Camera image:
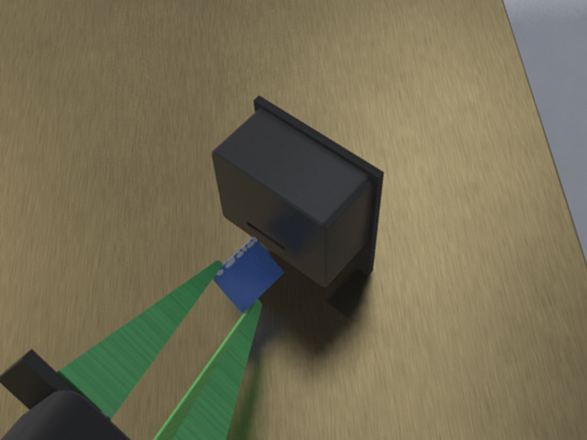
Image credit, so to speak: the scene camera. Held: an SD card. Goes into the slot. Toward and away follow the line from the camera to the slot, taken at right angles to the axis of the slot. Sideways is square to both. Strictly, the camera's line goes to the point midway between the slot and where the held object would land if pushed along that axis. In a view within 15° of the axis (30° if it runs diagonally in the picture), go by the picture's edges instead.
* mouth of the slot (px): (265, 235)
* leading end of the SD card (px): (268, 254)
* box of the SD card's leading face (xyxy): [253, 236, 284, 273]
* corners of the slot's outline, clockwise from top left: (246, 220), (284, 247), (284, 251), (247, 224)
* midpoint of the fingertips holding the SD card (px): (237, 283)
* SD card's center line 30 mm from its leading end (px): (229, 292)
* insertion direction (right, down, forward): [0.64, -0.65, 0.41]
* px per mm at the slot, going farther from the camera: 0.7
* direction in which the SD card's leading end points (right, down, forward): [0.63, -0.59, 0.50]
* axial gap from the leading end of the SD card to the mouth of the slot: 5 mm
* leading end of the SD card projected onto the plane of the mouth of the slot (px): (274, 248)
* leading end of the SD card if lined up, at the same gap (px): (259, 242)
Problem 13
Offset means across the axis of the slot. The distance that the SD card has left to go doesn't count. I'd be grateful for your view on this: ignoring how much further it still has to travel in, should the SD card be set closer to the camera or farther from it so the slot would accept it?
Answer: closer
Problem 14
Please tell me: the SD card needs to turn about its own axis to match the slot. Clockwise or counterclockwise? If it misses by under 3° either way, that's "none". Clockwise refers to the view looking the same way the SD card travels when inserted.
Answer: counterclockwise
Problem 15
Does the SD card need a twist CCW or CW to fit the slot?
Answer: It needs a 34° twist CCW.
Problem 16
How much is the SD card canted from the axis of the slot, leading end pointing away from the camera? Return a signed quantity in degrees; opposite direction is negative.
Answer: 6
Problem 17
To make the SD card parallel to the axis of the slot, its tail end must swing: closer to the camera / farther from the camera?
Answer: farther
